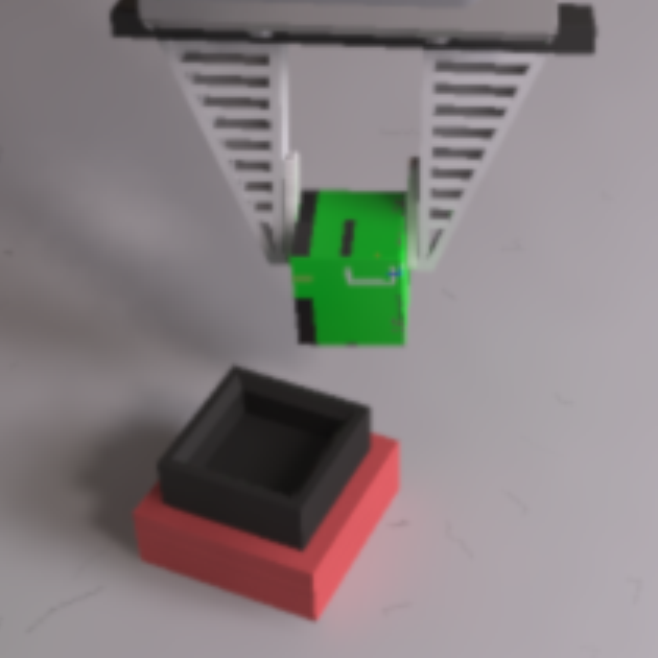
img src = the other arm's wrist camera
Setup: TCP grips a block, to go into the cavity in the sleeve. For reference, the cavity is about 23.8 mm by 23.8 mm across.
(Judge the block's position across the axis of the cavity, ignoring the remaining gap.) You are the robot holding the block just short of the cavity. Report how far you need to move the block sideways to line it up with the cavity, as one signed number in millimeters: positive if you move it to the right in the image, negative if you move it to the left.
-20.5 mm
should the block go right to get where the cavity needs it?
no
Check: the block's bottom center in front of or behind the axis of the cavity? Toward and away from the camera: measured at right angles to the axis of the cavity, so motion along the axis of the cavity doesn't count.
behind
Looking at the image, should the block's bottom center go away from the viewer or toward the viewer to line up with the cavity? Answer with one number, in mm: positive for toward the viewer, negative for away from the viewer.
36.3
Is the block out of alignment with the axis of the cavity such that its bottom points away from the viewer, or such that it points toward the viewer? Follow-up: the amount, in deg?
1° away
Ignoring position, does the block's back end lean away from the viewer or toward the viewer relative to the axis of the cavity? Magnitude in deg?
1° toward
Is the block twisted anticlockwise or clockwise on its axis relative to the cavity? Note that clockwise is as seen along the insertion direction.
anticlockwise
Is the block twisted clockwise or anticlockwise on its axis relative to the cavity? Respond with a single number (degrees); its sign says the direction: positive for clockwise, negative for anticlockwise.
-21
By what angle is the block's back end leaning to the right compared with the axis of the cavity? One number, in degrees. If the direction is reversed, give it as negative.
-2
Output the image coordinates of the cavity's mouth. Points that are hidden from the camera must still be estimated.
(265, 434)
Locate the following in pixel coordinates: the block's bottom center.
(355, 311)
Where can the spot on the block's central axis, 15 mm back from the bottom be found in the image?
(351, 258)
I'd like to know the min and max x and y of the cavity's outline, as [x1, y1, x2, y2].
[185, 382, 343, 490]
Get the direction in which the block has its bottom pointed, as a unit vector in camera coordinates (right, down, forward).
[0.04, 0.73, 0.68]
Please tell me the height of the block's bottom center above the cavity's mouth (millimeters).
0.7
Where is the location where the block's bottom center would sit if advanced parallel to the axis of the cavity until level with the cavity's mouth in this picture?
(355, 313)
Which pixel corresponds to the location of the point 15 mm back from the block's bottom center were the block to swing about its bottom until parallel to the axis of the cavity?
(353, 257)
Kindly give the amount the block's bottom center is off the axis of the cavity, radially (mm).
41.7
